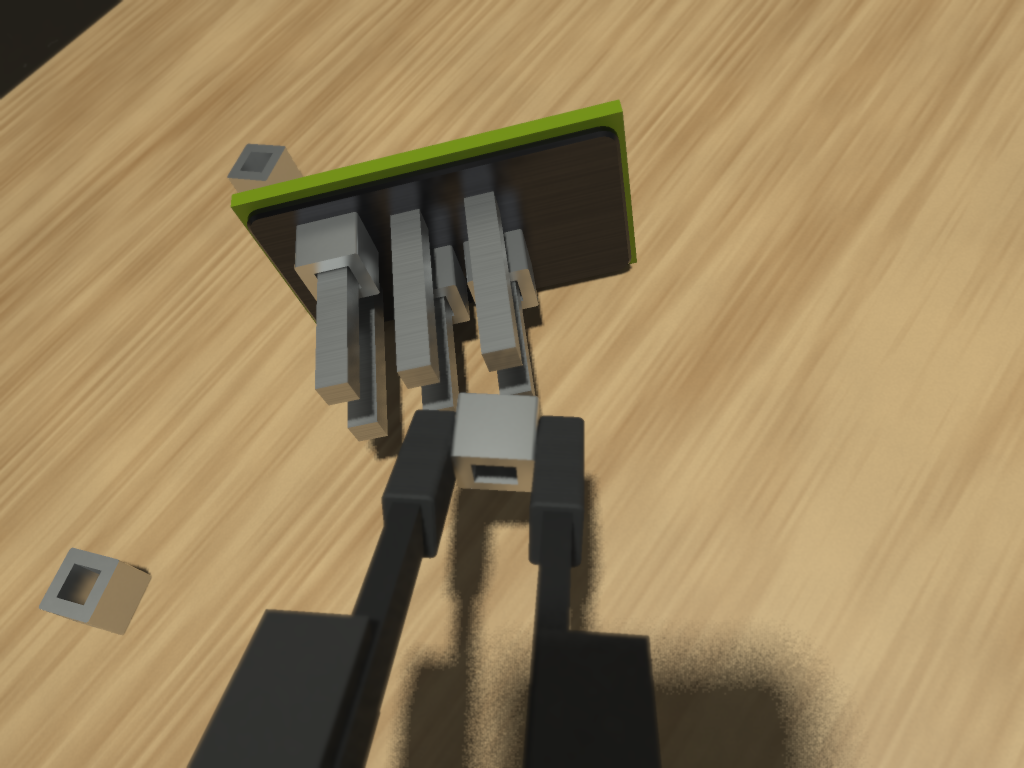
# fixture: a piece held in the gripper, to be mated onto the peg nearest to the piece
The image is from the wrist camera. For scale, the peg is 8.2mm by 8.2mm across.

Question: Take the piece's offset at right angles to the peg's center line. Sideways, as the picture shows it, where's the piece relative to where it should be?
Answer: Too far left
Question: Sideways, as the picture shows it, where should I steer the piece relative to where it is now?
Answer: Further right
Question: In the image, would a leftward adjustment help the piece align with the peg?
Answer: No
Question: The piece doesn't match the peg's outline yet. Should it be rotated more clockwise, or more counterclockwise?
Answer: It should be rotated more counterclockwise.
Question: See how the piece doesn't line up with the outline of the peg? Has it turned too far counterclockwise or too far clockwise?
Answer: clockwise
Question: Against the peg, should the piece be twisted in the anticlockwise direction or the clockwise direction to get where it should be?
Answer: anticlockwise
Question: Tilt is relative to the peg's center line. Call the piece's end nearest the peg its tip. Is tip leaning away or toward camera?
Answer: toward
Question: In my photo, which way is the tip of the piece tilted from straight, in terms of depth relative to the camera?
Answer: Toward the camera
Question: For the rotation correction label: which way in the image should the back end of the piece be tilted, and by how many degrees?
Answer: Right, 11°
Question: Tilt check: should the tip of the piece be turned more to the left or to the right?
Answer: left
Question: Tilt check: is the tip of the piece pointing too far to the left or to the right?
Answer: right
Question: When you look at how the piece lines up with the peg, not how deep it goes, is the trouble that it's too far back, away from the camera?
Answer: No
